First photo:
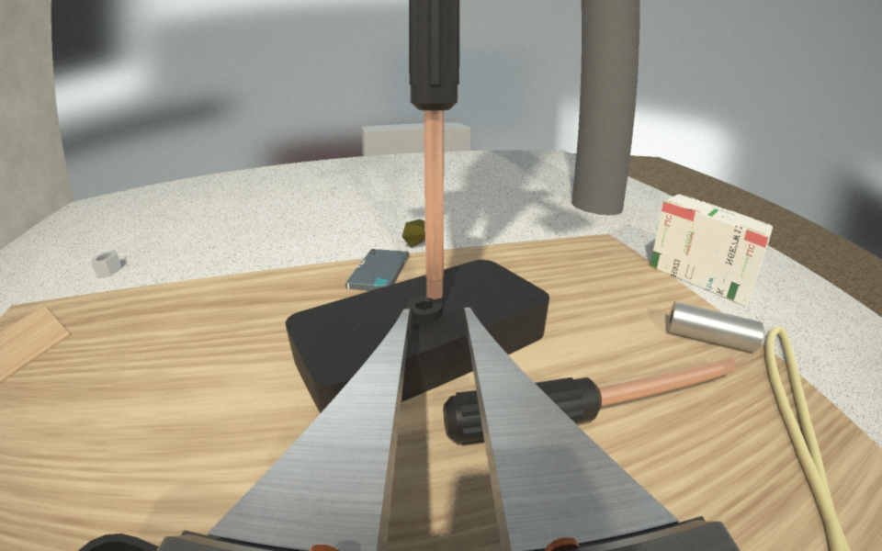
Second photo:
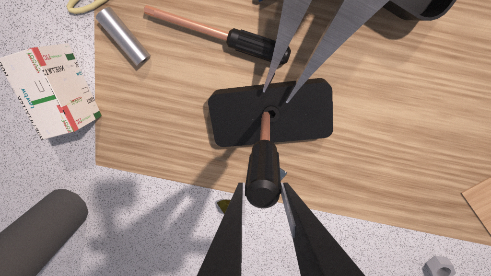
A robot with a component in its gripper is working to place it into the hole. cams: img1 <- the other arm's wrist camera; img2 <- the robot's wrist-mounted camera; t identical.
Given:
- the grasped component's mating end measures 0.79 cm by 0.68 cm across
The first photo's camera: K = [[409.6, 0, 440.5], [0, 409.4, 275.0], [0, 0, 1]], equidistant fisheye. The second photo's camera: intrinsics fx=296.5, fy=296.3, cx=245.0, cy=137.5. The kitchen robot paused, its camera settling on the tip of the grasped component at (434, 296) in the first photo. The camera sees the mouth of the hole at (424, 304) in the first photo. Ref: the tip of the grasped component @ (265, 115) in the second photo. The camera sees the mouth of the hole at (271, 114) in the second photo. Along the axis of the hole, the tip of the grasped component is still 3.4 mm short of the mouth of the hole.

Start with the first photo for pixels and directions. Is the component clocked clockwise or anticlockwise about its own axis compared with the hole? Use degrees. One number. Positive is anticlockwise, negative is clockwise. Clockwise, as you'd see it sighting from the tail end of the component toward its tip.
-7
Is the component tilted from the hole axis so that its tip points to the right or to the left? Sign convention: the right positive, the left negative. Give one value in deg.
0
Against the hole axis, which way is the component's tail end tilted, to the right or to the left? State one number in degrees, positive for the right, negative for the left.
0
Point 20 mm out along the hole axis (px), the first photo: (423, 265)
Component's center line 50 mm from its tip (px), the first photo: (434, 189)
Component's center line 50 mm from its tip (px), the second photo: (265, 133)
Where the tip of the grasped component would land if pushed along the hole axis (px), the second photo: (265, 114)
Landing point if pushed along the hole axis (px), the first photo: (434, 302)
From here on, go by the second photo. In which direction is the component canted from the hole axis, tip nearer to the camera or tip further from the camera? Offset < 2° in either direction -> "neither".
neither
